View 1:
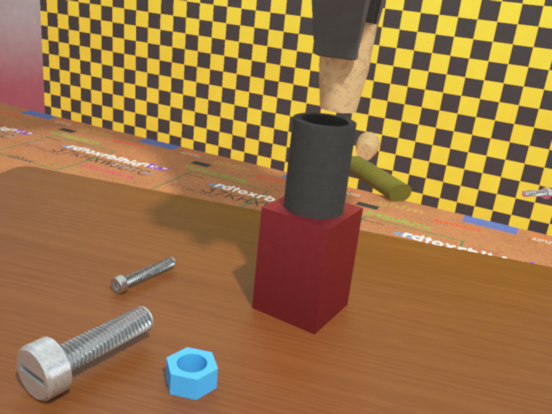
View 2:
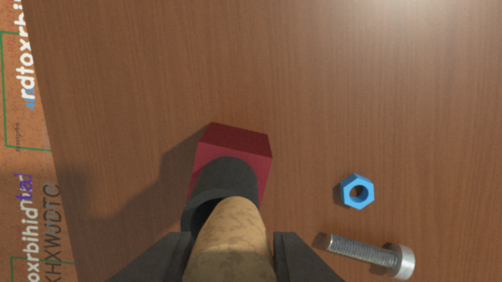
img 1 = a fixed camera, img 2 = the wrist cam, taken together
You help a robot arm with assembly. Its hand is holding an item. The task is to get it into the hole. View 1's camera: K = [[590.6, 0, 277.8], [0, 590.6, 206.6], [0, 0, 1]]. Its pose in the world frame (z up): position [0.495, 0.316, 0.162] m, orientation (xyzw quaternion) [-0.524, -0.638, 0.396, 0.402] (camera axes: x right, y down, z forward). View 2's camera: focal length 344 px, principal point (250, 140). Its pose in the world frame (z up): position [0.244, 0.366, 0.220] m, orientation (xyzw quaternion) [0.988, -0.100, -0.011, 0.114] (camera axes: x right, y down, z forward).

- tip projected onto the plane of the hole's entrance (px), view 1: (335, 125)
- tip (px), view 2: (236, 218)
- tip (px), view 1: (338, 108)
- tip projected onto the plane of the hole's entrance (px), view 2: (236, 209)
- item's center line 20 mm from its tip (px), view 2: (233, 248)
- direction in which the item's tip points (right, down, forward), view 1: [-0.10, 0.93, 0.36]
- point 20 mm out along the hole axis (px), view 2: (214, 255)
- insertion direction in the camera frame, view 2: [0.00, -0.23, 0.97]
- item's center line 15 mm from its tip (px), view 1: (342, 75)
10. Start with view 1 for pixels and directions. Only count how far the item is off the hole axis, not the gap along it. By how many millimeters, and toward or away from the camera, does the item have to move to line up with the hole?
7.7 mm away from the camera.
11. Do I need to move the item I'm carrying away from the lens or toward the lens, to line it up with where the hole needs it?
I need to move it away from the lens.
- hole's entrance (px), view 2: (220, 226)
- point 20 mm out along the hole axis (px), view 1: (330, 77)
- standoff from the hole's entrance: 7.5 mm
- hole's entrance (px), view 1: (324, 120)
